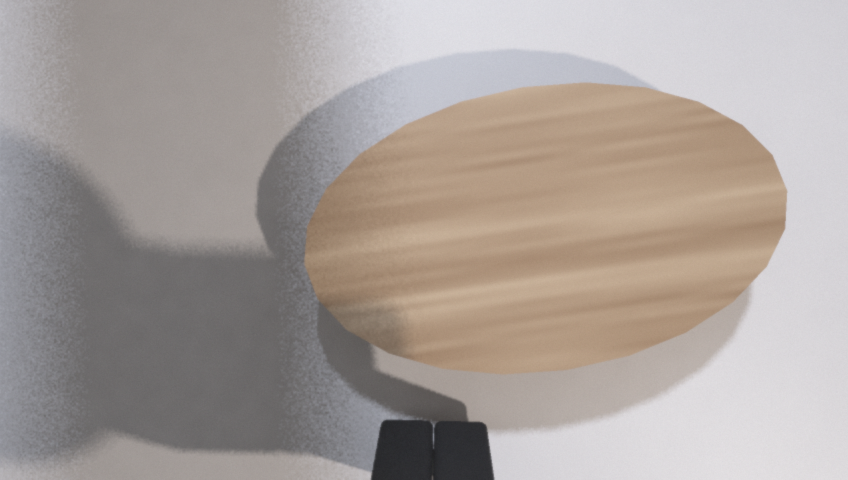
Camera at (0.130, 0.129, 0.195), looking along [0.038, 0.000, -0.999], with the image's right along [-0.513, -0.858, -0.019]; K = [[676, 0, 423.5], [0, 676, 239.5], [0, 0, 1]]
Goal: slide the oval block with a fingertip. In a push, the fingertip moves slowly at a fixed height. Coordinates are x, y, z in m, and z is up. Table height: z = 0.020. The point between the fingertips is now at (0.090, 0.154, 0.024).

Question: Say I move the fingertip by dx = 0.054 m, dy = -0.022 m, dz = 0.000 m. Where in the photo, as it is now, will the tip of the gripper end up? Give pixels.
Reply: (398, 220)

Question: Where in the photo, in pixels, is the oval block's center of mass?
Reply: (537, 229)

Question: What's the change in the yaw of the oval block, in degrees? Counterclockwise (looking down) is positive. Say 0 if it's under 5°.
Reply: -34
